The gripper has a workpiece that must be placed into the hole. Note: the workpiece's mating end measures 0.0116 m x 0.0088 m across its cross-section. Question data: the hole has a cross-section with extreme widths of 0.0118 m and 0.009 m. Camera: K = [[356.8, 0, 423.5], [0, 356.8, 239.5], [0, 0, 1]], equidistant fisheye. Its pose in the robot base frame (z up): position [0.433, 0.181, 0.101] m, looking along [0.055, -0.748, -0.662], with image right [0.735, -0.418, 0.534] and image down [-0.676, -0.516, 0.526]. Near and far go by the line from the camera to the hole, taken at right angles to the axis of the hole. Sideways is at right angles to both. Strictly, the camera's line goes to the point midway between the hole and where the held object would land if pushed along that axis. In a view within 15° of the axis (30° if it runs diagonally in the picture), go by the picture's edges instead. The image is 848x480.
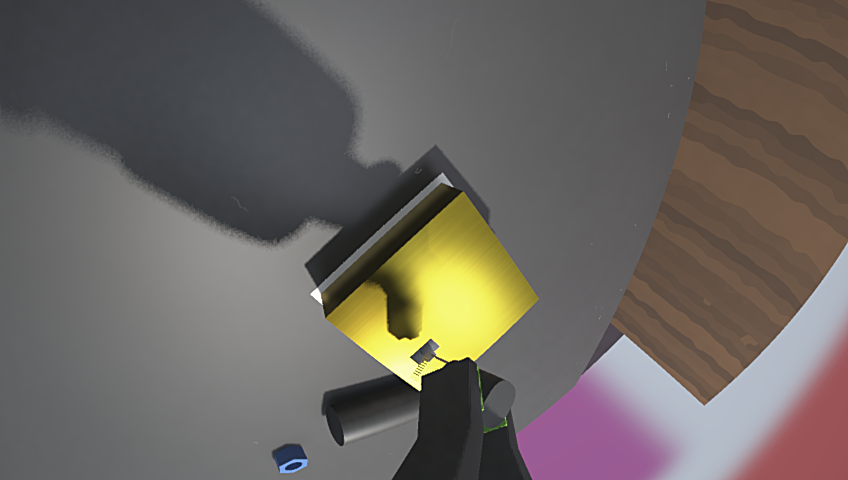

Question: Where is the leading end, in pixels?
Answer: [423, 368]

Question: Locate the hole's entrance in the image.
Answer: [424, 351]

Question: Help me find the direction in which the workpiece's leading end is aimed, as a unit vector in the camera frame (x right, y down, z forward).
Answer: [-0.60, -0.03, 0.80]

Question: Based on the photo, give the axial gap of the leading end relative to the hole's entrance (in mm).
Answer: 11 mm

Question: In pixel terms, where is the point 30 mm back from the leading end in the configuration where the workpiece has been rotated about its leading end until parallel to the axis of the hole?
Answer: [456, 423]

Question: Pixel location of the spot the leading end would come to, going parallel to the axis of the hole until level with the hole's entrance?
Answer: [414, 352]

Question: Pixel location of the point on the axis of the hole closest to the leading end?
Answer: [434, 367]

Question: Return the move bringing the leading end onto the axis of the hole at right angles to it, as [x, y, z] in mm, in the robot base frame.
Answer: [3.0, -3.2, 1.3]

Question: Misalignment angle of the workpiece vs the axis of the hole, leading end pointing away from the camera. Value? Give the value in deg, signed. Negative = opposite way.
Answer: 5

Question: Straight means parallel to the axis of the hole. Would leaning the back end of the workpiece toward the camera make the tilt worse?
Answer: Yes

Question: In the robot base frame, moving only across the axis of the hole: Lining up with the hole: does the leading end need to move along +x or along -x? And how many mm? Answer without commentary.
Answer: +x, 3 mm

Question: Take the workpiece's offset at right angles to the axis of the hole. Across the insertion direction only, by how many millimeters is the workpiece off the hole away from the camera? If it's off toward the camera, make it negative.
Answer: -3 mm

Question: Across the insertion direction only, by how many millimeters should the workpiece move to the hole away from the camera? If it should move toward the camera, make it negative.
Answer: +3 mm

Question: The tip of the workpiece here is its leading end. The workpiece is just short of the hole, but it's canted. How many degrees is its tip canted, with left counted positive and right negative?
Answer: +21°

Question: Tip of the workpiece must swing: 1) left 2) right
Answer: 2

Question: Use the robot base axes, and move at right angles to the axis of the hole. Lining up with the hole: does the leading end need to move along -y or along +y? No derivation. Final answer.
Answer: -y
